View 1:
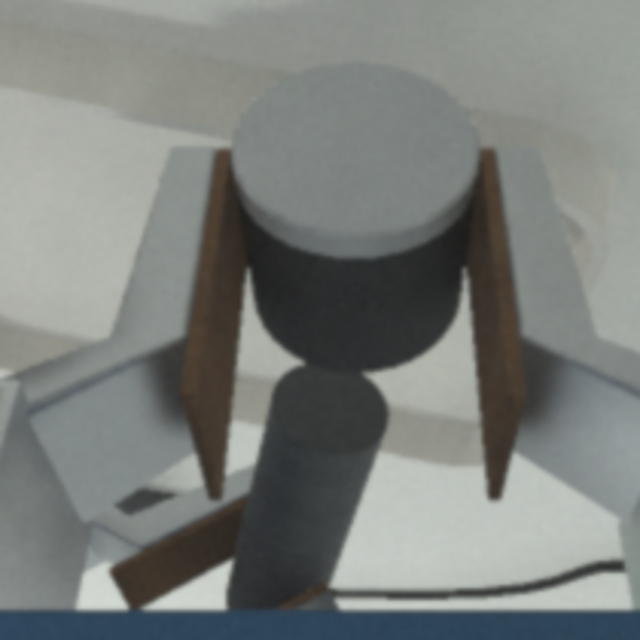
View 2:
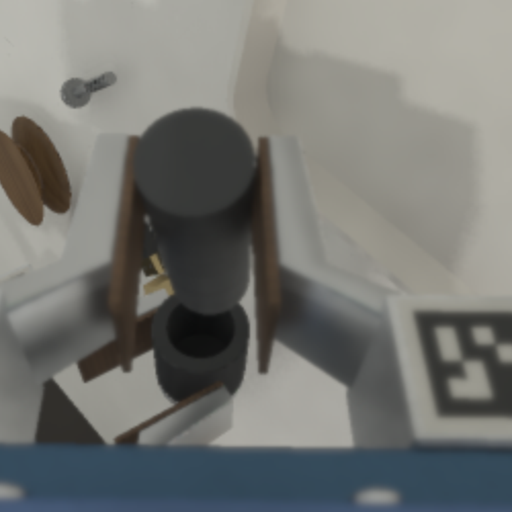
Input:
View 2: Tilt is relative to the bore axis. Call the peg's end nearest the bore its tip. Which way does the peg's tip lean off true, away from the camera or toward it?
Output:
Away
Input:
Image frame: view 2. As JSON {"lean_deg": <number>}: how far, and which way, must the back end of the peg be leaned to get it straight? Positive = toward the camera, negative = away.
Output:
{"lean_deg": -17}
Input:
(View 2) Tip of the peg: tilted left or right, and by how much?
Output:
Right by 3°
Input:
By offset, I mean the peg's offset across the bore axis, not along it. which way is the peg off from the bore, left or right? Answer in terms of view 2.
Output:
right
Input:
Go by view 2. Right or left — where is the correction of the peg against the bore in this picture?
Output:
Left
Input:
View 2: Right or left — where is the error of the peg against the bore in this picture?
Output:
Right
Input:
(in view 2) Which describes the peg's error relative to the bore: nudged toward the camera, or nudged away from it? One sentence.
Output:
It's nudged toward the camera.
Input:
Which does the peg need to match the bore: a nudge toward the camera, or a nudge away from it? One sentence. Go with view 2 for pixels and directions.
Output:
It needs a nudge away from the camera.
